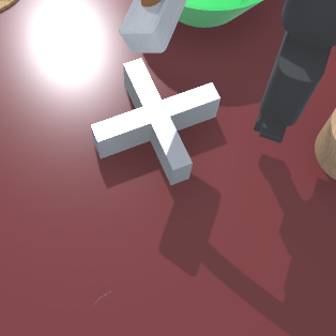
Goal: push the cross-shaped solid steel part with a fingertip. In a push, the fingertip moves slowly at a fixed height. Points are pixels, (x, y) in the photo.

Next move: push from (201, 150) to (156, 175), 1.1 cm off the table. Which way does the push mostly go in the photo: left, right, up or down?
left

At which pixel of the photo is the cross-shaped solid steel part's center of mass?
(155, 120)

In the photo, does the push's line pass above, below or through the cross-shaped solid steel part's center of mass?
Below it

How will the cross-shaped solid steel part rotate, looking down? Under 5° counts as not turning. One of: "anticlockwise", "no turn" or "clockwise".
clockwise
